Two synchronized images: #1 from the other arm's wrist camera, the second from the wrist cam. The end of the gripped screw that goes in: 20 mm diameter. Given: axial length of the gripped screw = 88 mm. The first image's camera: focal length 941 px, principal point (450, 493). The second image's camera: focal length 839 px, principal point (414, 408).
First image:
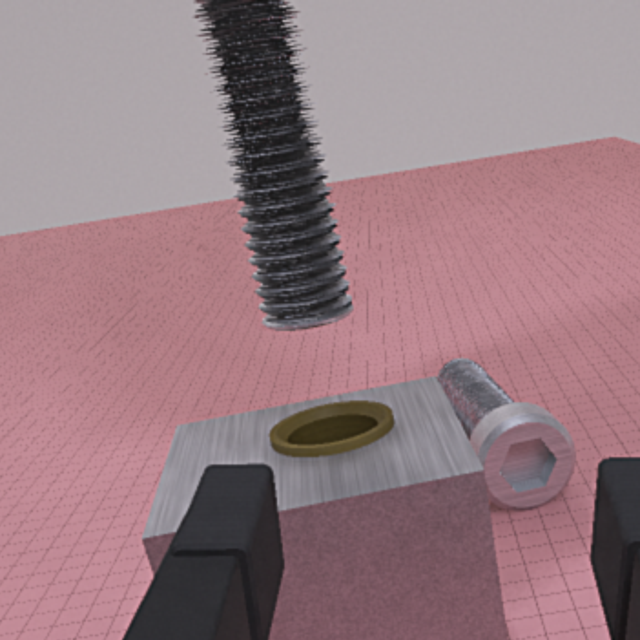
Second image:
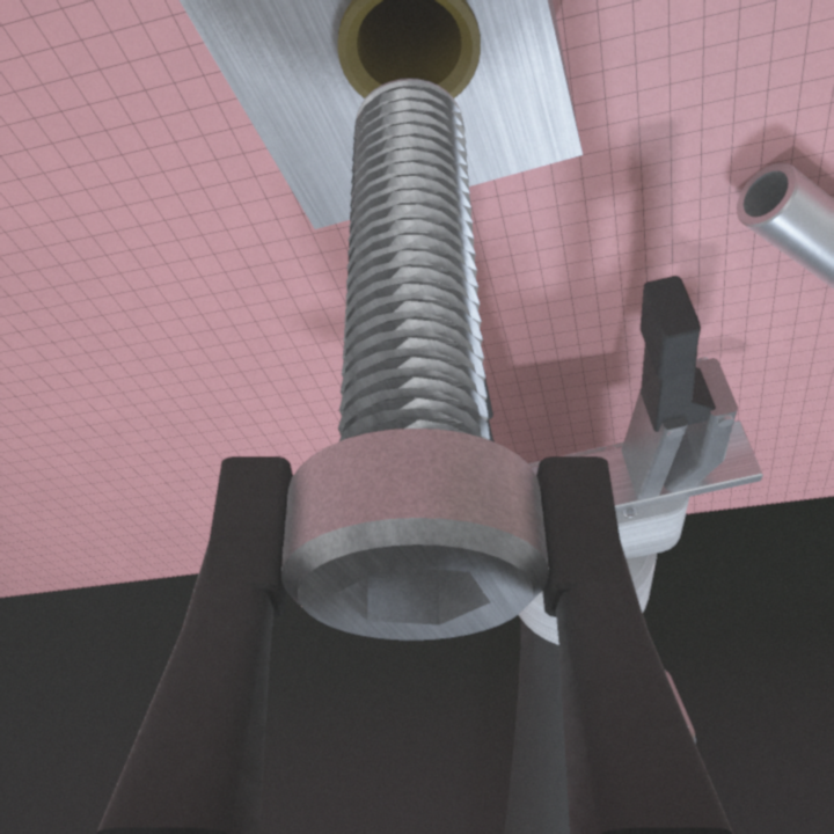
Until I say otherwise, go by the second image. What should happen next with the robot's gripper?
It's lined up and straight, so guide it straight in.
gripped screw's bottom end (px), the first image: (309, 318)
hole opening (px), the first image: (331, 423)
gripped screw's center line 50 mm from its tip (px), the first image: (256, 59)
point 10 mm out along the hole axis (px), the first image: (322, 380)
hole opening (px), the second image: (409, 51)
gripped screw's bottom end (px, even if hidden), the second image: (409, 126)
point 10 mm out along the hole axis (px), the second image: (409, 81)
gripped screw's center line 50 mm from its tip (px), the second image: (412, 342)
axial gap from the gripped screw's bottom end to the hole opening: 23.7 mm
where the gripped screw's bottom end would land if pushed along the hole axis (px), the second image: (409, 50)
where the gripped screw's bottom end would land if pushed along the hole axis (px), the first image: (331, 422)
